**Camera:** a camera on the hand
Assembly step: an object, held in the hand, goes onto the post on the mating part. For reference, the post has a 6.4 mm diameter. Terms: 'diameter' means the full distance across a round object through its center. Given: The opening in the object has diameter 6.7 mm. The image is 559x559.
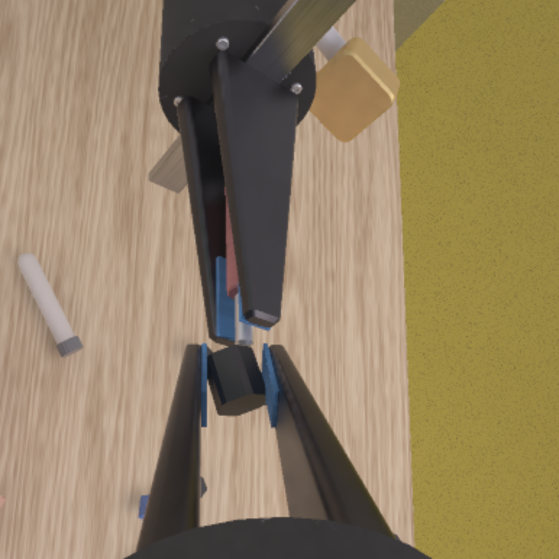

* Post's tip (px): [244, 347]
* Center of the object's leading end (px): [227, 357]
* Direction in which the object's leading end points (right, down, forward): [-0.25, -0.86, 0.43]
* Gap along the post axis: 4 mm
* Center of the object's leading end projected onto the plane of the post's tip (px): [227, 346]
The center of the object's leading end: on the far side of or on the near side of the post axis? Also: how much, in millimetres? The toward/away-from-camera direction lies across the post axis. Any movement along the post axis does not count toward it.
Near side, 1 mm
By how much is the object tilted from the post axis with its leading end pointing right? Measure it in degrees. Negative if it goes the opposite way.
-15
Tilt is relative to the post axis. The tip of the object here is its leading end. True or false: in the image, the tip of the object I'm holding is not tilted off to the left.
False
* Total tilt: 15°
